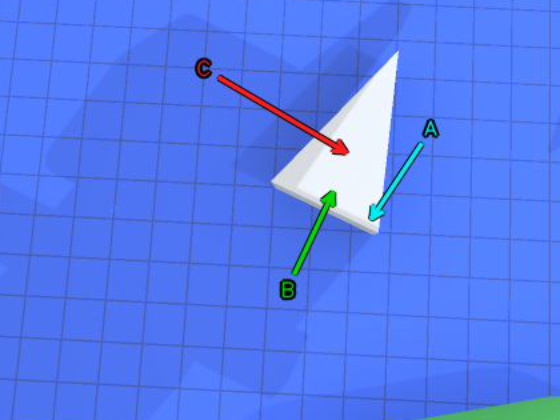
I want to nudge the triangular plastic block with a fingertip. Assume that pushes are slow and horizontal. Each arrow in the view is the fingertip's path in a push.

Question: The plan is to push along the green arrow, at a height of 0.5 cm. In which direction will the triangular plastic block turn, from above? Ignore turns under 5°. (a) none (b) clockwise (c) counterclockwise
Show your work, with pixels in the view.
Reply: The push goes from [294, 273] to [332, 193].
In the view, it goes mostly up.
The center of mass is at [348, 158].
The push's line passes through the center of mass.
Pushing up, through the center of mass, slides it with almost no turn.
Answer: a
